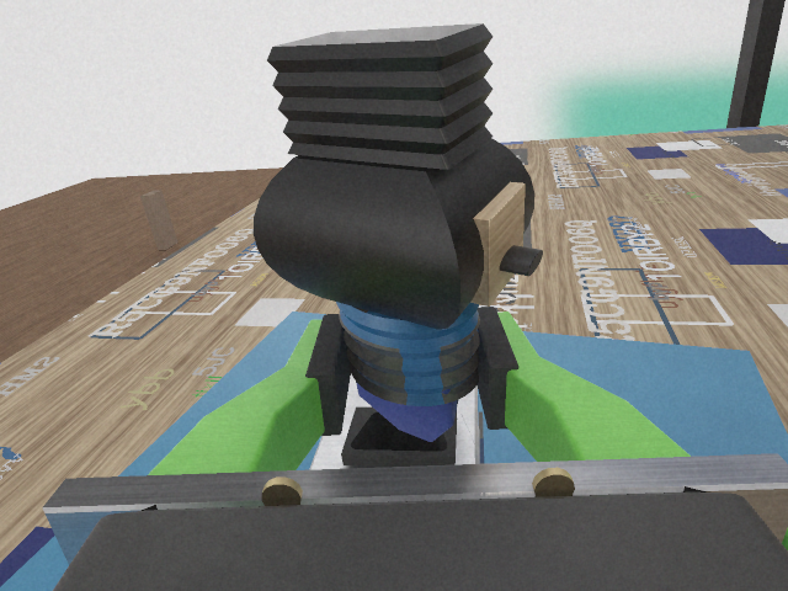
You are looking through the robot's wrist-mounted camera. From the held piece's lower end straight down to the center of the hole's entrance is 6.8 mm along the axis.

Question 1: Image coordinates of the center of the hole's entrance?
[401, 429]
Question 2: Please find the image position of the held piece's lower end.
[419, 427]
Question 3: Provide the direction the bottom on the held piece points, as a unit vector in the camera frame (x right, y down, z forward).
[0.10, 0.83, 0.54]
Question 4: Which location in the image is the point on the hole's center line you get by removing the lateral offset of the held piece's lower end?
[398, 410]
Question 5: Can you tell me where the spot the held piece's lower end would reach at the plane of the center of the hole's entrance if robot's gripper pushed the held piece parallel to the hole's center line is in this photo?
[422, 447]
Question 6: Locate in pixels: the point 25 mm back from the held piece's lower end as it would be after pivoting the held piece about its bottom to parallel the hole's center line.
[411, 343]
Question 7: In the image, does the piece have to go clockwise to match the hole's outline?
No.
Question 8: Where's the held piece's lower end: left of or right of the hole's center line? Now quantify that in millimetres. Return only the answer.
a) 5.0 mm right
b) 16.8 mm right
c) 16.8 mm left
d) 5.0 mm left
a
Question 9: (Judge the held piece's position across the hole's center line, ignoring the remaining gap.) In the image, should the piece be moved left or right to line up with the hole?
Left
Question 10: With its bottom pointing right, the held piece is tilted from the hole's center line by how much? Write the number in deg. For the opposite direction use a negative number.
0.5
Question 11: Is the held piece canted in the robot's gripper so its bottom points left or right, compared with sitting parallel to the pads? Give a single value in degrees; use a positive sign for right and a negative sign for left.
3.2
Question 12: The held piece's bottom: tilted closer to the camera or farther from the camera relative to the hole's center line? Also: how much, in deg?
6.5 deg farther
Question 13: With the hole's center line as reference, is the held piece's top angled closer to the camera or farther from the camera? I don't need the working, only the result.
Closer
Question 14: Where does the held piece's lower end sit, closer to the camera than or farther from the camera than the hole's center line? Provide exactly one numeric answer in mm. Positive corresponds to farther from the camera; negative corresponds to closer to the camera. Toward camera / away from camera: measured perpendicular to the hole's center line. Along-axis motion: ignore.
-7.6
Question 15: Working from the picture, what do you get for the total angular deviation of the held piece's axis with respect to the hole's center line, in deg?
6.5
